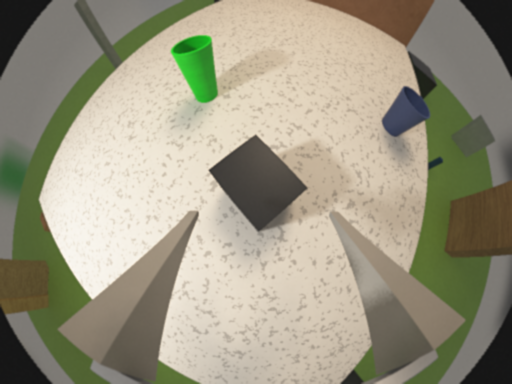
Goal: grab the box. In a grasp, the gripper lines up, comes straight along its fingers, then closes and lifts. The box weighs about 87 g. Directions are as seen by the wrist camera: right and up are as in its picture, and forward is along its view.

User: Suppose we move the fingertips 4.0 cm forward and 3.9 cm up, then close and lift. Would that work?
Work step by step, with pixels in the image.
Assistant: Open fingertips: [213, 164] and [311, 165]
Their height above the table: 8.8 cm
Way in: clear.
Between the pads: nothing. They close 1.3 cm short of it.
Answer: No
